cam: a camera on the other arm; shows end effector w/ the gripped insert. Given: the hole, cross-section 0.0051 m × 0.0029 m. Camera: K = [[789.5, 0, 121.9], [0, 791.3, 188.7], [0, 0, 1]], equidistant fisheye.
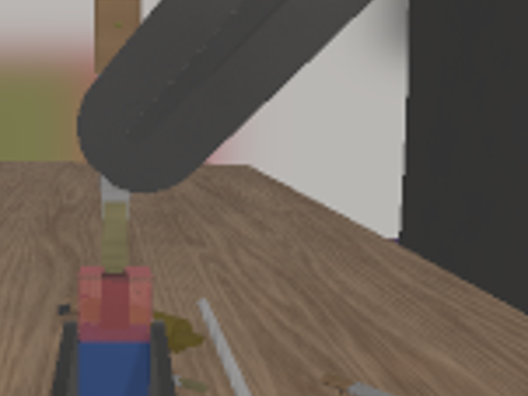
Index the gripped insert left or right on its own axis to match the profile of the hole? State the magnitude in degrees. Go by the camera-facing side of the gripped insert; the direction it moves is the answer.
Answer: Unclear from this view: probably between 12° left and 53° right. A closer look or another angle would help.
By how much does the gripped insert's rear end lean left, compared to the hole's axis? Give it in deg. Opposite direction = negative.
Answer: 0
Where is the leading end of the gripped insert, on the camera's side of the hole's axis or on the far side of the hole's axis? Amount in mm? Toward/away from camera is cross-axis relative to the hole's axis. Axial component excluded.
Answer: Can't tell exactly from this view: probably between 7.0 mm to the camera's side and 4.0 mm to the far side. A closer look or another angle would help.
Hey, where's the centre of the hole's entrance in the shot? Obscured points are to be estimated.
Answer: (115, 273)
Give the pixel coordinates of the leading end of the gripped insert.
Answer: (114, 272)
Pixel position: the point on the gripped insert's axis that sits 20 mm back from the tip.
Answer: (116, 161)
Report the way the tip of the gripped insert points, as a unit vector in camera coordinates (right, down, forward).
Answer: [-0.02, 0.99, 0.14]
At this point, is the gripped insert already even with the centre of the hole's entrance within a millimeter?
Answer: yes
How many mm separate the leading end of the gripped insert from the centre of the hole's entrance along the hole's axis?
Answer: 0.2 mm
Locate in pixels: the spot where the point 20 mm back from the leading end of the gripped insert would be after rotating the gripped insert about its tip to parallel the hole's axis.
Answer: (116, 161)
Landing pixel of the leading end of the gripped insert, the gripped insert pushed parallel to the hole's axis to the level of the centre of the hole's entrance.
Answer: (114, 273)
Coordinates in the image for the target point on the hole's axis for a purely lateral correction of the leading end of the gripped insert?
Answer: (115, 272)
